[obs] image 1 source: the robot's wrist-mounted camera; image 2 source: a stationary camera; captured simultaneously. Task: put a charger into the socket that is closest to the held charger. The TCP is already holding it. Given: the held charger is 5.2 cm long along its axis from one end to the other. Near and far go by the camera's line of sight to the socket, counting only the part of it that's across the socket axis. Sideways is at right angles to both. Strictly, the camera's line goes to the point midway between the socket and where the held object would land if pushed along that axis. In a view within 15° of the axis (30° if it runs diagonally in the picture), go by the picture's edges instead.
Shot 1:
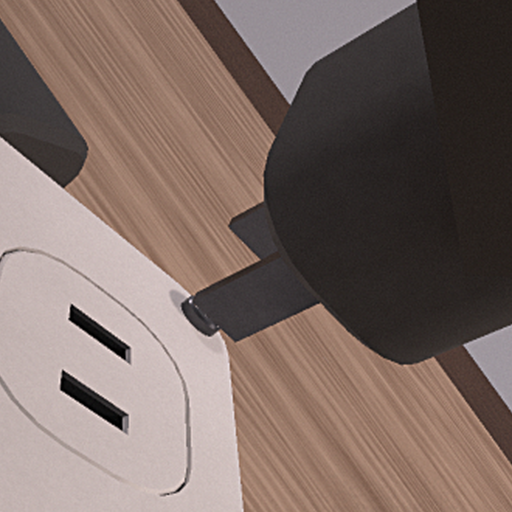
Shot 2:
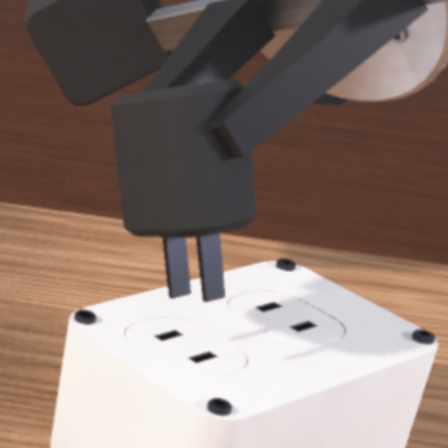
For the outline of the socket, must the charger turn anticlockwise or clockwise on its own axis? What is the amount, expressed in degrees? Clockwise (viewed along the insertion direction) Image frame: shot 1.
Anticlockwise, 4°
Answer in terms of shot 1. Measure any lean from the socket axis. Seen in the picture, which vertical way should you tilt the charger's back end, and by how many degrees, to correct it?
Up, 9°
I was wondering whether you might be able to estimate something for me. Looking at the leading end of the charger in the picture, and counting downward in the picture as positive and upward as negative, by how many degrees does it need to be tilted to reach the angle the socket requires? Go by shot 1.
+9°
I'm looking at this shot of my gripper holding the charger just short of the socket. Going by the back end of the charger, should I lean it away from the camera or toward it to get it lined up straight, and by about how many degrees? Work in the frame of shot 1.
Away from the camera, 20°
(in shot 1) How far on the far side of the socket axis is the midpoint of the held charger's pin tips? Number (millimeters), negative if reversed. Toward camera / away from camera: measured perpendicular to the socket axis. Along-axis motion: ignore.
4.1
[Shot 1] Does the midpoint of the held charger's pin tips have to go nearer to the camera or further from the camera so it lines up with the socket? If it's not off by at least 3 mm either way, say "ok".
Nearer
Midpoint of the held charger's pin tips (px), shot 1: (231, 279)
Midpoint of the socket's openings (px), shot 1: (98, 366)
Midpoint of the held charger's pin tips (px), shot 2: (196, 298)
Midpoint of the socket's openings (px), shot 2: (185, 346)
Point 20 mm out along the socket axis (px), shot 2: (199, 276)
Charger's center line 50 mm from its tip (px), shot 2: (176, 95)
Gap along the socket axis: 15.9 mm
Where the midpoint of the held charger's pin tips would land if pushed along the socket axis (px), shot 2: (185, 354)
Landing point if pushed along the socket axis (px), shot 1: (122, 366)
